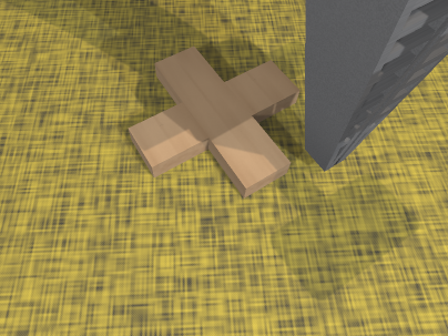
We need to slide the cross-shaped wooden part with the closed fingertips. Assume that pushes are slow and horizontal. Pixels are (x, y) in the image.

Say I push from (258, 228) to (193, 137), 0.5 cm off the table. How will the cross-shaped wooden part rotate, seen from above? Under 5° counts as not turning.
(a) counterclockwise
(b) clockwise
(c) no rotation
b

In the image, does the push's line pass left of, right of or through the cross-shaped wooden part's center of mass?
Left of it

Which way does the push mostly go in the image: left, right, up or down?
up
